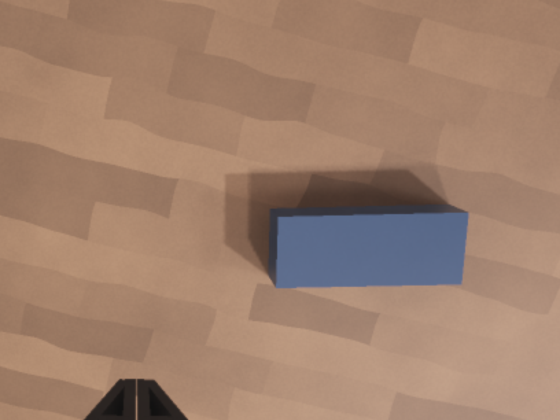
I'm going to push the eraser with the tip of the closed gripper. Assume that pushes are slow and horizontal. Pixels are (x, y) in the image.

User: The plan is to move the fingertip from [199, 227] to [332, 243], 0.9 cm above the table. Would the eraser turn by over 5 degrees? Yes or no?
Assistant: No

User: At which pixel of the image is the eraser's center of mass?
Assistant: [363, 245]

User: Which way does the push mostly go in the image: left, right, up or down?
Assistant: right
